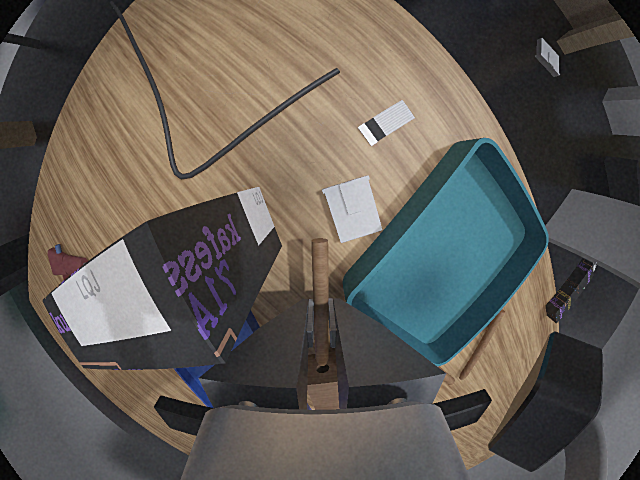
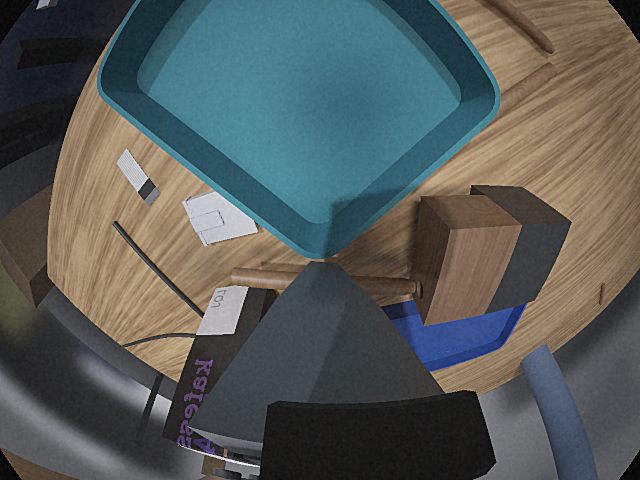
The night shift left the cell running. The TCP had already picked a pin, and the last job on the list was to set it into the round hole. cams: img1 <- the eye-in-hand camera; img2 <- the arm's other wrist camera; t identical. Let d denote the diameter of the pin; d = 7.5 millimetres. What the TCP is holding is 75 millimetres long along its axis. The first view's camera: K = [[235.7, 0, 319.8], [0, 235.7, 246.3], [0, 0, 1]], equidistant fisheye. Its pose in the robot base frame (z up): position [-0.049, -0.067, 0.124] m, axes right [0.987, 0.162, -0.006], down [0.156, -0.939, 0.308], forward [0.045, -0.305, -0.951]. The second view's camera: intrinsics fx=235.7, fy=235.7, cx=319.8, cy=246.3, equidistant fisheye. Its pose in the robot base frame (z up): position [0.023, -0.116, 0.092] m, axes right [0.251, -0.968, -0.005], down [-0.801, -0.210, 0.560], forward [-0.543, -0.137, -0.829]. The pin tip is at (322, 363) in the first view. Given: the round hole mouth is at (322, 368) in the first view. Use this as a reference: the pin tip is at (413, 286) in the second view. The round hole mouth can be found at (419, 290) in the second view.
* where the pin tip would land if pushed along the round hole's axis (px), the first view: (322, 365)
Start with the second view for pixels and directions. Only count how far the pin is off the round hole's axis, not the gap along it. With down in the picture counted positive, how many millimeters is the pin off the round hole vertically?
-2 mm
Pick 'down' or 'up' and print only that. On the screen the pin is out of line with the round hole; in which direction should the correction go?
down
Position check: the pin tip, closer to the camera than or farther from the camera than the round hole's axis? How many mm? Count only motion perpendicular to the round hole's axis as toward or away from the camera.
farther, 1 mm
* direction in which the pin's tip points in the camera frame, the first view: [0.02, 0.95, 0.30]
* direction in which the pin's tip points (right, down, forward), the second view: [1.00, 0.07, 0.03]
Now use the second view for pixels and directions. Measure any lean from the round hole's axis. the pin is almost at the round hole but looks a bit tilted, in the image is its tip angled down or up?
its tip is angled down.
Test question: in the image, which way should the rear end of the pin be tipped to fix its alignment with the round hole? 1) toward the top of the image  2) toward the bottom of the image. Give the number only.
2
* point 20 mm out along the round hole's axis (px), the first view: (316, 344)
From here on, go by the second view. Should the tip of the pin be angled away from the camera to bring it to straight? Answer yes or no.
no
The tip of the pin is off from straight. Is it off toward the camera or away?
away
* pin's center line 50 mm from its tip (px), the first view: (320, 289)
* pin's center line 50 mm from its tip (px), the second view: (294, 281)
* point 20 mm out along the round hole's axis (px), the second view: (374, 295)
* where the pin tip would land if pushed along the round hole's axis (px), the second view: (418, 286)
